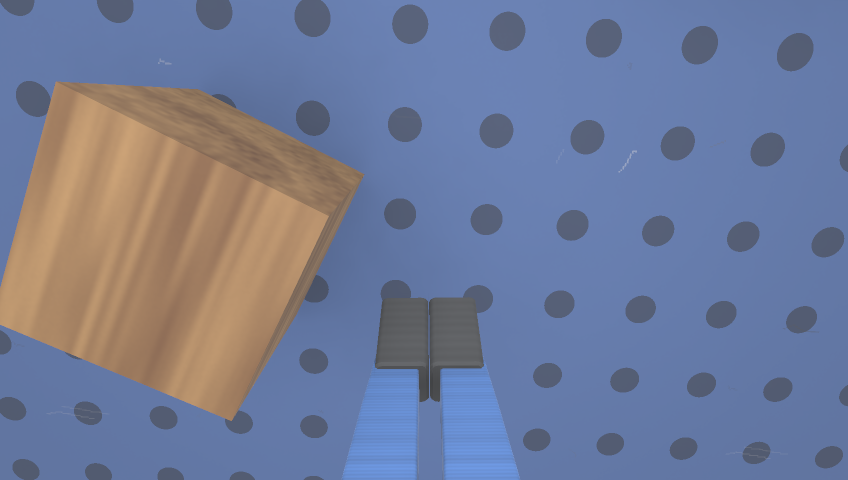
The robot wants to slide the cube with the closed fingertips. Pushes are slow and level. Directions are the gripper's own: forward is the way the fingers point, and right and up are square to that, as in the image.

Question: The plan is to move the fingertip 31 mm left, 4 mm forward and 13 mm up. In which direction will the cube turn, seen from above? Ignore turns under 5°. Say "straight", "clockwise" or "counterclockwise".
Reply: straight
